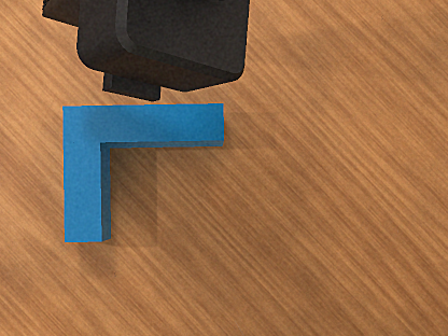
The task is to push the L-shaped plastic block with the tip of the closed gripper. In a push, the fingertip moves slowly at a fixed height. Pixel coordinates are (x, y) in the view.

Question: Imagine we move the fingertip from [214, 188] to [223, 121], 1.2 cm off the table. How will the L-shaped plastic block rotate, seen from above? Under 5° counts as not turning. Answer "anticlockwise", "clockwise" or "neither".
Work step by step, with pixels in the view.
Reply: In the view, it goes mostly up.
The center of mass is at [124, 152].
The push's line passes right of the center of mass.
Pushing up, right of the center of mass, turns it counterclockwise.
Answer: anticlockwise
